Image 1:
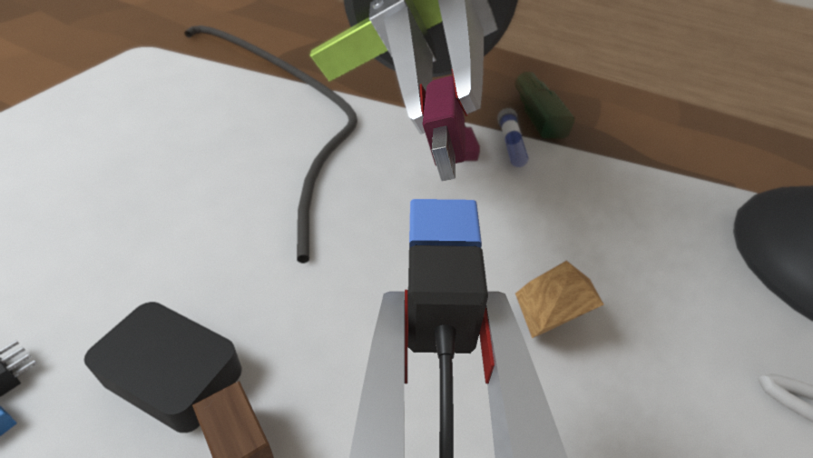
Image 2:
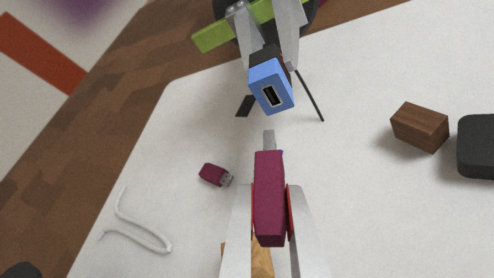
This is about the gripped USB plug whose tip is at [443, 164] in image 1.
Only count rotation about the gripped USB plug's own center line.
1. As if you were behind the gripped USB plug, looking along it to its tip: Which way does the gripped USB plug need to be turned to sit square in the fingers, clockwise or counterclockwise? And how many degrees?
11° clockwise

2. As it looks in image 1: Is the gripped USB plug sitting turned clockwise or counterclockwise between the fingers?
Clockwise

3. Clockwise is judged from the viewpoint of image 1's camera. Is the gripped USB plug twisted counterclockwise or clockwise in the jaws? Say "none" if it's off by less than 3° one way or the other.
Clockwise

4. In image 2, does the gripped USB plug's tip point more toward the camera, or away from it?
Away

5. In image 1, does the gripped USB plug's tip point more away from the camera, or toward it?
Toward
